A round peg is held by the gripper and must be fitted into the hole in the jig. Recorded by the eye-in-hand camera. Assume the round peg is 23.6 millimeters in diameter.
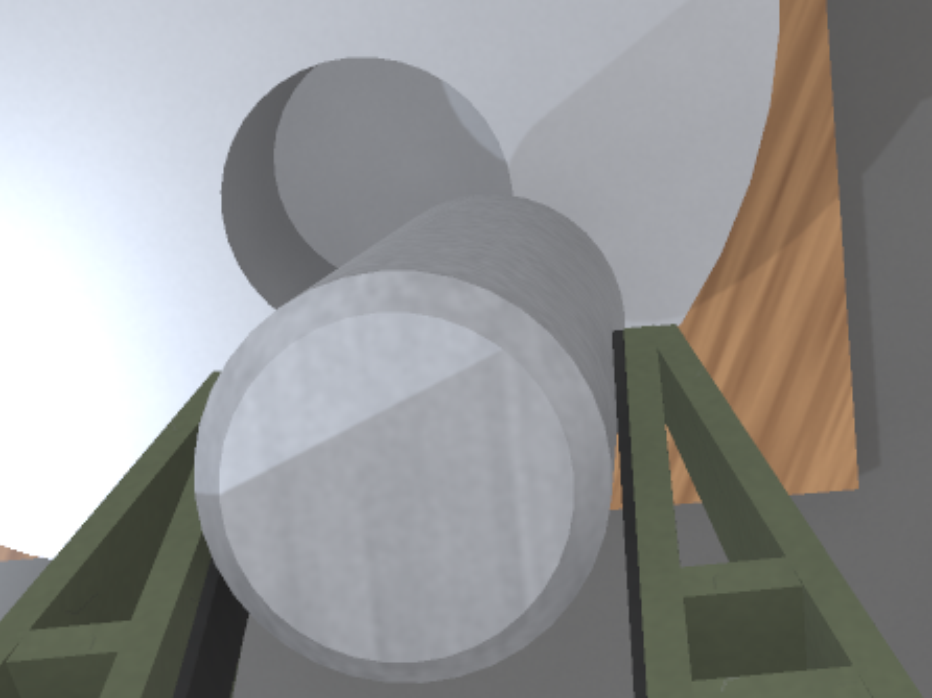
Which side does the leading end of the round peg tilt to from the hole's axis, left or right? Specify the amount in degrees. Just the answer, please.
Right, 1°

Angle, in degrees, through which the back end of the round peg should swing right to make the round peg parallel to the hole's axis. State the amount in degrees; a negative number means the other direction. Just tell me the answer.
1

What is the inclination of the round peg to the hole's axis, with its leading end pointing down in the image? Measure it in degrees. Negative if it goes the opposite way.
6

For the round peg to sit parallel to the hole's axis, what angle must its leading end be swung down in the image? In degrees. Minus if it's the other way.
-6

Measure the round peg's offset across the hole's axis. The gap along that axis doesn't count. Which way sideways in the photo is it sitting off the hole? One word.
right

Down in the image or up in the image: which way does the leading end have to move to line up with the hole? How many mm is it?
Up, 8.5 mm

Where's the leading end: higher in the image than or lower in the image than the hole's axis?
Lower

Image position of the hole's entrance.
[366, 203]

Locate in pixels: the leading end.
[494, 322]

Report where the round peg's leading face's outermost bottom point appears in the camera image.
[494, 429]

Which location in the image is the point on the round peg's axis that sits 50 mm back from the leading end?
[405, 473]

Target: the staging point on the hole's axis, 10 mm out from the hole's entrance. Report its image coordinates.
[349, 224]

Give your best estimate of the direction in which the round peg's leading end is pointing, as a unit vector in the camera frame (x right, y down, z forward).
[0.04, -0.08, 1.00]

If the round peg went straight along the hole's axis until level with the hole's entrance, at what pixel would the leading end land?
[504, 288]

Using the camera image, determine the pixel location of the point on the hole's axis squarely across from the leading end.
[345, 229]
